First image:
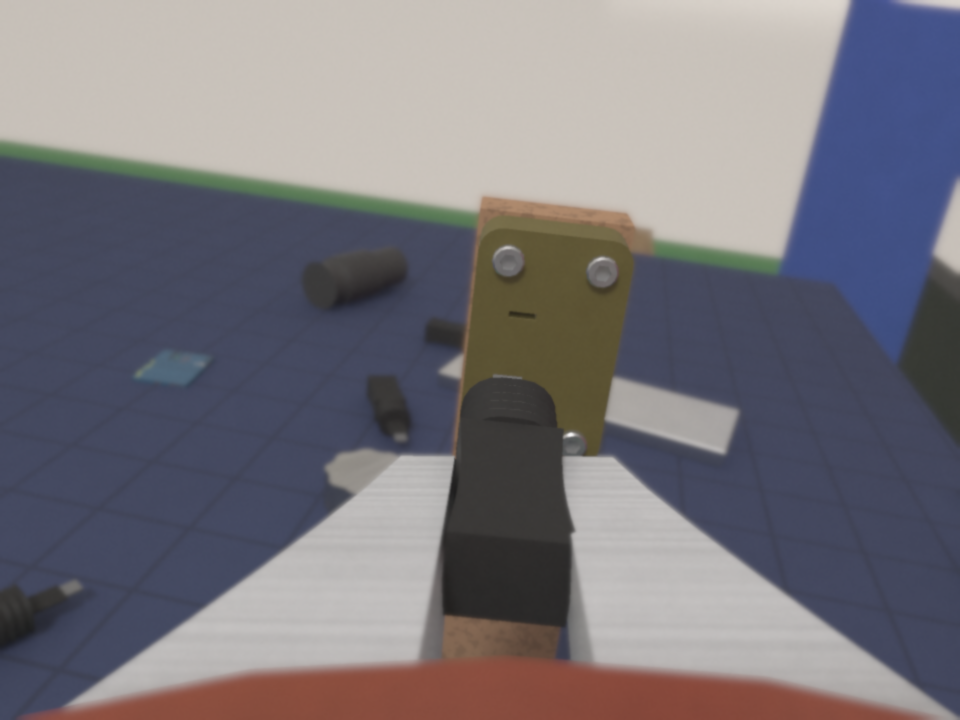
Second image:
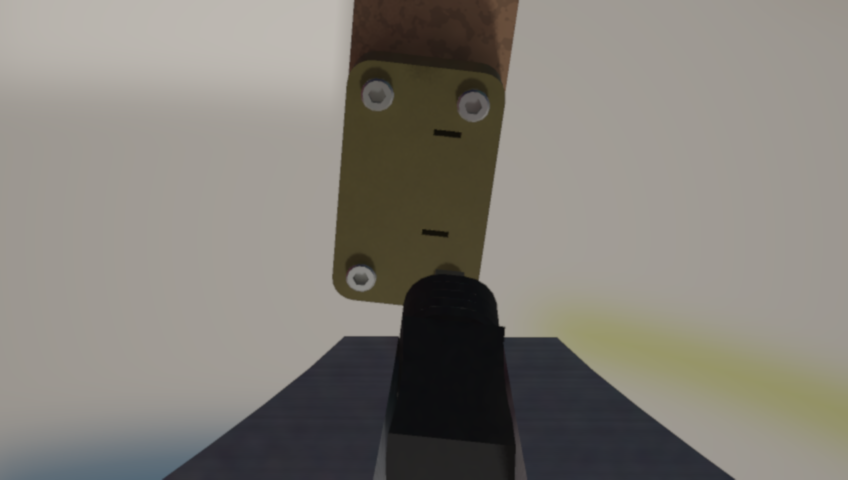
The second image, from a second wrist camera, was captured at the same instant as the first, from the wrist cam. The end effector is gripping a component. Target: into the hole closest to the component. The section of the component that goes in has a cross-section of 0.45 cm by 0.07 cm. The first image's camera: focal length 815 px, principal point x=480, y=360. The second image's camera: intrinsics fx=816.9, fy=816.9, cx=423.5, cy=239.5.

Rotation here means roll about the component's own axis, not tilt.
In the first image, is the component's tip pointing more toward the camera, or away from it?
Away
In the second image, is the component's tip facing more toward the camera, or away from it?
Away
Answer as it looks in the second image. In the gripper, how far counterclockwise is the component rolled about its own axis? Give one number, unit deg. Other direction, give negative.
-6
